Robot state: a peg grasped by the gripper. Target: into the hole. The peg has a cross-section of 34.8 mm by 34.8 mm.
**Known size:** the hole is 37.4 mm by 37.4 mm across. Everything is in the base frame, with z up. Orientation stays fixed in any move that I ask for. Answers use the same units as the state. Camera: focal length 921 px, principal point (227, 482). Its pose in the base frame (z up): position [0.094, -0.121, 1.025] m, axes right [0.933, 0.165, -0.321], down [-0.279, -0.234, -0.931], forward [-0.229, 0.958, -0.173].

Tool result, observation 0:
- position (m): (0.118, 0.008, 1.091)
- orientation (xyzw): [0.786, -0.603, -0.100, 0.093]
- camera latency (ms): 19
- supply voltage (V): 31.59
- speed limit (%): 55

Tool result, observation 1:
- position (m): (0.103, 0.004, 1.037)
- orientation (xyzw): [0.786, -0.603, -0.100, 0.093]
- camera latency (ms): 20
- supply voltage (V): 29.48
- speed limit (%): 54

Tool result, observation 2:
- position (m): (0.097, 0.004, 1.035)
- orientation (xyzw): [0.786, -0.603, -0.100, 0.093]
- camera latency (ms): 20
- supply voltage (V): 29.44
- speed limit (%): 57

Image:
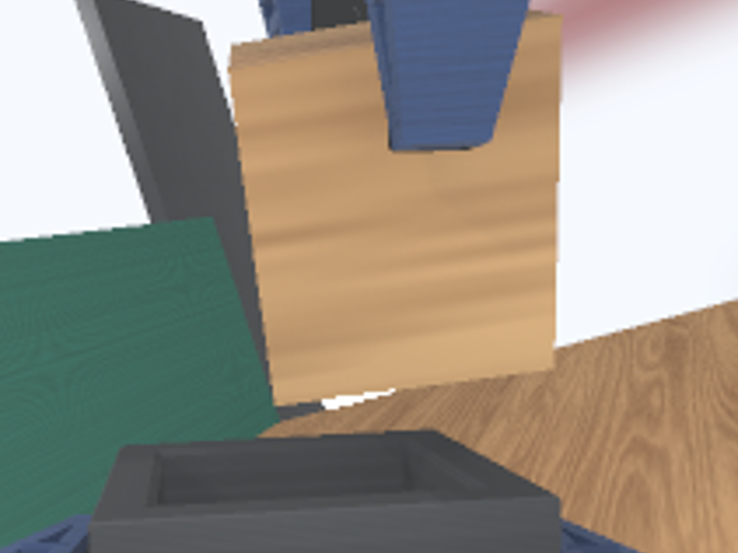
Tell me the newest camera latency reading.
20 ms
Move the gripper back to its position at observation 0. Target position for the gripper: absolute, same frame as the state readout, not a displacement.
(0.118, 0.008, 1.091)
